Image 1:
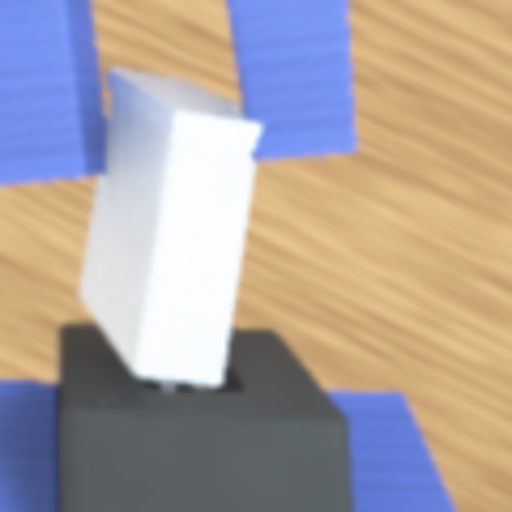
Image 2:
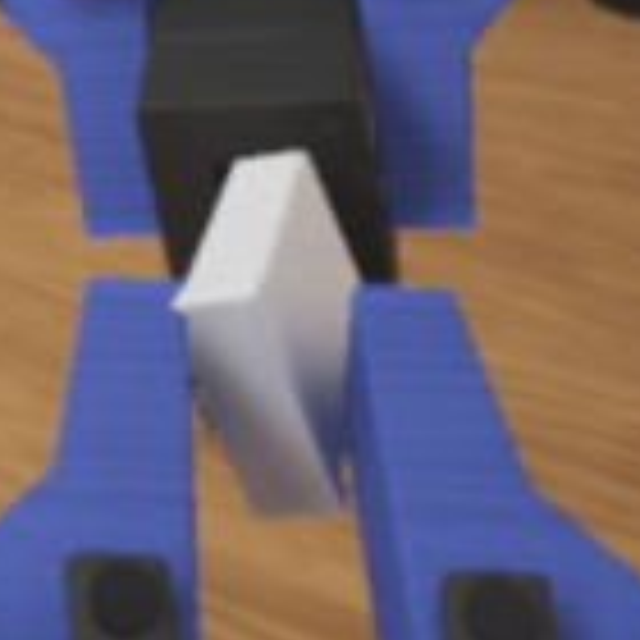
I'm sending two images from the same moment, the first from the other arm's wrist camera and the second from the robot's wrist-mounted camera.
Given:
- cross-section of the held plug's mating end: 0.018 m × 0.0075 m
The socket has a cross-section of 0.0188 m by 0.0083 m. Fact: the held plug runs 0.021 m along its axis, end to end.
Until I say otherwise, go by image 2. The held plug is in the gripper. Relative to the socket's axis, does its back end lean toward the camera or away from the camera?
Toward
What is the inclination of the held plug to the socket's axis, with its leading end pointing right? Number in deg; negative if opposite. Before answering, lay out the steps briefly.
Leading end at [304, 240]
20 mm back along its center line: [256, 400]
If it were straight, that would be at [303, 429]
The difference has a component of 48.0 px left
At about 12.65 px/mm, that's 48.0 / 12.65 = 3.8 mm
Its back end leans asin(3.8 / 20) = 11° that way, so its leading end points right
=> 11
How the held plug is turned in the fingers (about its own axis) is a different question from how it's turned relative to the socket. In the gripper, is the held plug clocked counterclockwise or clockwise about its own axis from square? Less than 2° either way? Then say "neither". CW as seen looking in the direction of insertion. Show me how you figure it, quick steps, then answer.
Across its leading end, its midline runs from [268, 245] to [342, 235]
Square in the fingers, that would run from [265, 230] to [344, 250]
So it's rolled about 24° counterclockwise
=> Counterclockwise
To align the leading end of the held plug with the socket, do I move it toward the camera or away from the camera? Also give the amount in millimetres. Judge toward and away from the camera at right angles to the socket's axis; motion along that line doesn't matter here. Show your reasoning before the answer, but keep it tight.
Image 2: leading end at [304, 240], socket at [271, 240]
Image 1: leading end at [144, 338], socket at [183, 363]
Let g be the gap along the axis, d the offset away from image 2's camera, and s the offset to the right in image 2
s ≈ 3.2 mm
In image 2 it looks -0.4 mm out along the axis: 0.69 g + 0.72 d - 0.01 s = -0.4
In image 1 it looks 1.7 mm out along the axis: 0.98 g + 0.21 d + 0.02 s = 1.7
Solving: g = 2.2 mm, d = -2.7 mm
=> 2.7 mm away
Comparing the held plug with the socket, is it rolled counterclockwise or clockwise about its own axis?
Counterclockwise
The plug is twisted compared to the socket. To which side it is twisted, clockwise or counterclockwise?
Counterclockwise
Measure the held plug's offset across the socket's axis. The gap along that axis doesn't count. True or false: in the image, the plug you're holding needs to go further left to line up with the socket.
True
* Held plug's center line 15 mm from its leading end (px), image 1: [172, 164]
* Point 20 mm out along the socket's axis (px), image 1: [178, 125]
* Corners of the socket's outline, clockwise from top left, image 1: [129, 337], [217, 340], [247, 392], [144, 389]
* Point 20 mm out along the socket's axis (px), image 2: [264, 424]
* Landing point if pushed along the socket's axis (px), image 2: [305, 221]
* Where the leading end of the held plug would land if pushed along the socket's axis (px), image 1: [144, 367]
